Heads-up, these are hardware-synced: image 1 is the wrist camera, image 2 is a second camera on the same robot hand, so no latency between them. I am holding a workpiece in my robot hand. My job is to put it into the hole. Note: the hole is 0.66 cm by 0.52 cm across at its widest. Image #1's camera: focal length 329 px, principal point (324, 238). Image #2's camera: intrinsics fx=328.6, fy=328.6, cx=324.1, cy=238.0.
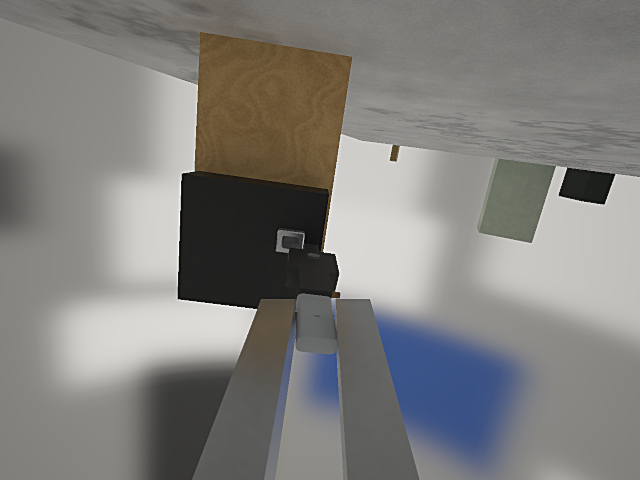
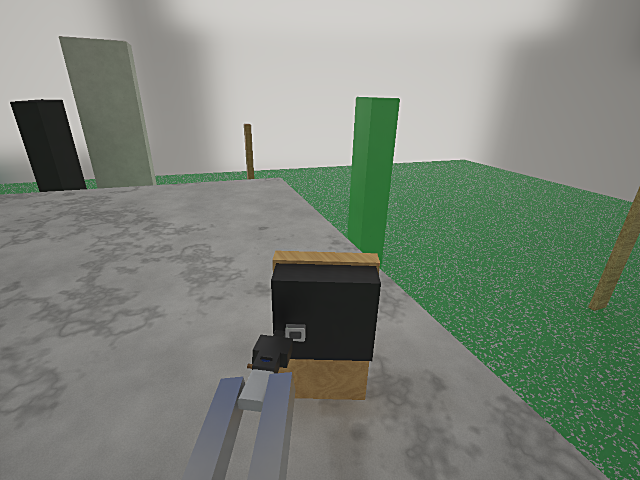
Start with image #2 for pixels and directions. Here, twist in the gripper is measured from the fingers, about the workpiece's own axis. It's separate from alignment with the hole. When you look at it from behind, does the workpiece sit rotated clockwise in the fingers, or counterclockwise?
clockwise

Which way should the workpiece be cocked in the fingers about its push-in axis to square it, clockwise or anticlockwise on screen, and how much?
anticlockwise, 11°

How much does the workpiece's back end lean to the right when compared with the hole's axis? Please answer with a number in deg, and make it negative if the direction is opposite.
-6

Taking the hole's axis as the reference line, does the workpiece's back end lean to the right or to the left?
left

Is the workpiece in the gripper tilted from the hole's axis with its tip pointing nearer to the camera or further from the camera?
further
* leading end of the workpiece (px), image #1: (309, 248)
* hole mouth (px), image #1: (290, 242)
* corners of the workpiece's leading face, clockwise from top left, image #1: (303, 242), (318, 244), (316, 254), (301, 252)
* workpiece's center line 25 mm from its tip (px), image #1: (312, 283)
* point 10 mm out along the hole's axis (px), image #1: (287, 250)
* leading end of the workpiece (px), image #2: (280, 333)
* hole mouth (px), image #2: (295, 335)
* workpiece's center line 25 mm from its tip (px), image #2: (268, 361)
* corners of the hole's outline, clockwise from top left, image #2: (289, 331), (301, 331), (301, 339), (289, 338)
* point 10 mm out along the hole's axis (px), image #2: (293, 348)
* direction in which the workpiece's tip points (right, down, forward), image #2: [0.09, -0.24, 0.97]
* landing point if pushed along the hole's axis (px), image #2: (280, 333)
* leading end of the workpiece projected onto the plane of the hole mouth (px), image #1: (310, 248)
